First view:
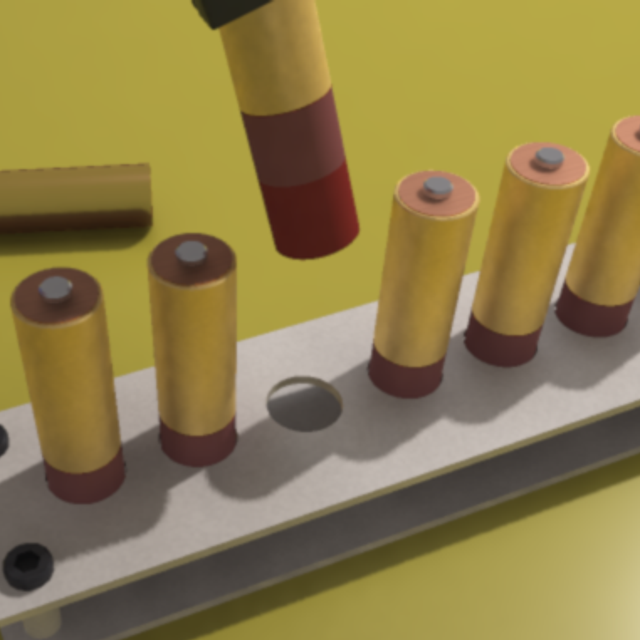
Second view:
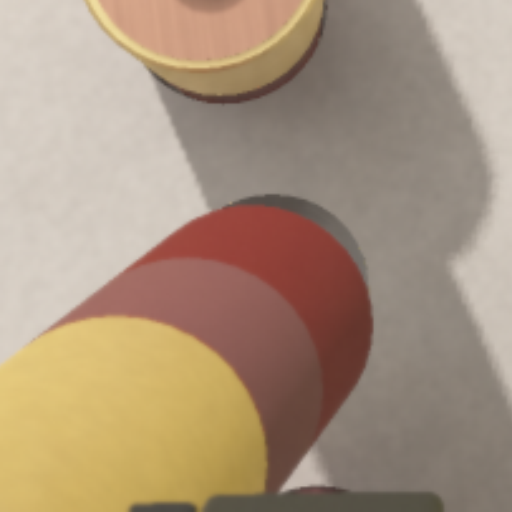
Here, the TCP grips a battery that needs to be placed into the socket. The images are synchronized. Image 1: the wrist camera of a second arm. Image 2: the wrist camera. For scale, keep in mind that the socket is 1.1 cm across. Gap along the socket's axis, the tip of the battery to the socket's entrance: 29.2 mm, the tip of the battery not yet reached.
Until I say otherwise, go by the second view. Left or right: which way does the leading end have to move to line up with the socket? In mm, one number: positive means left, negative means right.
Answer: 0
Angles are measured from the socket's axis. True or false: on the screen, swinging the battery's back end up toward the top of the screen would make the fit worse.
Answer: False
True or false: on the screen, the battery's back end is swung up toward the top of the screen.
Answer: False
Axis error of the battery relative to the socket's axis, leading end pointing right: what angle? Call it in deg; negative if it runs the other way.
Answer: +12.7
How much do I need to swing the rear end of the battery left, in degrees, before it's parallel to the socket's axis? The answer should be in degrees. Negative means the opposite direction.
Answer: -12.7
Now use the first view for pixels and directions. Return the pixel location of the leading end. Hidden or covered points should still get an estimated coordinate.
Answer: (317, 239)
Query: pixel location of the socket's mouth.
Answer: (304, 403)
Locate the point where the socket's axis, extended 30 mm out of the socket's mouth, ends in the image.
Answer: (317, 234)
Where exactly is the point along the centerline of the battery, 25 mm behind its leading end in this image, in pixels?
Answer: (271, 38)
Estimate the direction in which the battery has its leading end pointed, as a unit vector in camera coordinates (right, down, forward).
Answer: [0.26, 0.77, 0.58]
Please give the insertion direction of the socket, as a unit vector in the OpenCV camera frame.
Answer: [0.02, 0.68, 0.73]
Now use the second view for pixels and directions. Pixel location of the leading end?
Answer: (254, 322)
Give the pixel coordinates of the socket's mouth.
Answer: (268, 293)
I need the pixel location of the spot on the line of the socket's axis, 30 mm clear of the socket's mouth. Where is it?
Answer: (256, 325)
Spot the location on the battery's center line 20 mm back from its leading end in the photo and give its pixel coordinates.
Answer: (104, 476)
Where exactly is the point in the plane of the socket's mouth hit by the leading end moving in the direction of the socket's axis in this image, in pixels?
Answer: (265, 291)
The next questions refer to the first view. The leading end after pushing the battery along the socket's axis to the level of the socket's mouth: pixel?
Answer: (304, 402)
